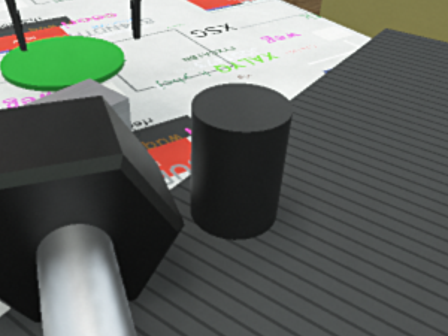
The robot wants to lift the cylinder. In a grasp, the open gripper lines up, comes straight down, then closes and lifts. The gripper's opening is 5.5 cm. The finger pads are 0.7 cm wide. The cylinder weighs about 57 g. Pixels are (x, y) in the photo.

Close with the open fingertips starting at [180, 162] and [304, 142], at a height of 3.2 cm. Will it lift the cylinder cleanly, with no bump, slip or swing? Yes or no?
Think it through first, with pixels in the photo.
Way in: clear.
The fingers overlap it by 2.1 cm from their tips.
Width at the pads: 3.8 cm
Once gripped, the pads press on it head-on.
Weight: about 57 g
Center of mass: [237, 162], 0.1 cm horizontally from the middle of where it's gripped
The pads can hold that.
Answer: Yes
